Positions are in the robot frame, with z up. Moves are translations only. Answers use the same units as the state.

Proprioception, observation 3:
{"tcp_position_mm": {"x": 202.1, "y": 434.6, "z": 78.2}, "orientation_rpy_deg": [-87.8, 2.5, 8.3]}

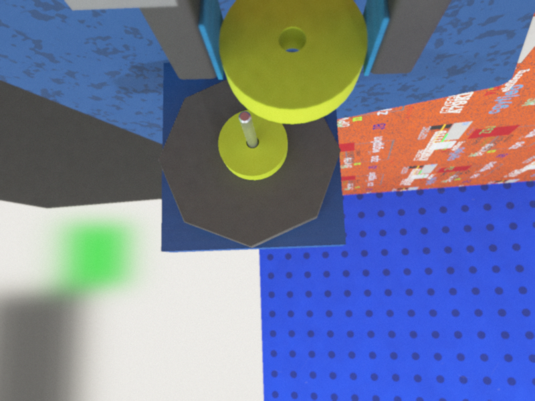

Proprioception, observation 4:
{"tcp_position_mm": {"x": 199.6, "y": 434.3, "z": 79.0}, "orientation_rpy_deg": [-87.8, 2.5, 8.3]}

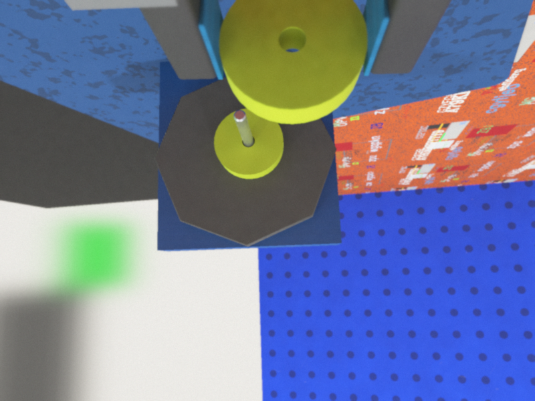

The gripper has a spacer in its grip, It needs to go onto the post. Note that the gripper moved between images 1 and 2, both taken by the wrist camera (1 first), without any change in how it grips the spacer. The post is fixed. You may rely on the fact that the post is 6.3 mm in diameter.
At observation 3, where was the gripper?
{"x": 202.1, "y": 434.6, "z": 78.2}
